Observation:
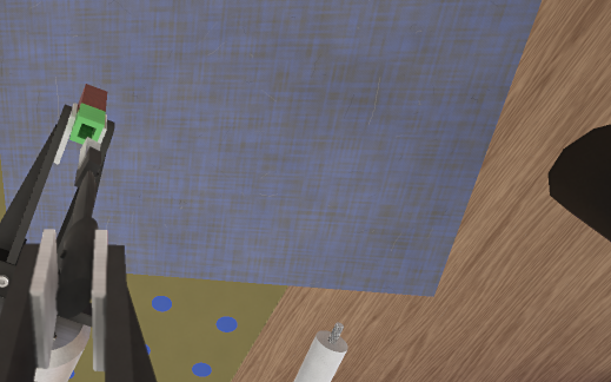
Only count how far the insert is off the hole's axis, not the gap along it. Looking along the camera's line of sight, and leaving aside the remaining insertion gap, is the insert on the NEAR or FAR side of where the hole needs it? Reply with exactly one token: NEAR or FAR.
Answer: NEAR

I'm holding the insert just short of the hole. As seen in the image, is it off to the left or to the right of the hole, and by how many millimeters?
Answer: To the right, 1.9 mm

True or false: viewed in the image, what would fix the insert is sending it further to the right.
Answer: False

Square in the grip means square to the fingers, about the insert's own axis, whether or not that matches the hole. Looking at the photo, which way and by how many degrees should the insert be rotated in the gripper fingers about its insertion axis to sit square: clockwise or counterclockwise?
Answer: counterclockwise, 28°

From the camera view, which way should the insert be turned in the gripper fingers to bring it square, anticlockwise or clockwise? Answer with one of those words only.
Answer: anticlockwise

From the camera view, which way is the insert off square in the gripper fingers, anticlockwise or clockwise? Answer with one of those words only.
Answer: clockwise

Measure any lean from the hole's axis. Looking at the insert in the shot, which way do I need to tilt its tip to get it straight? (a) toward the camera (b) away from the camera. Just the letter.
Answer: a

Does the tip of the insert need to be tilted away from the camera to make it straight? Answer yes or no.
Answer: no
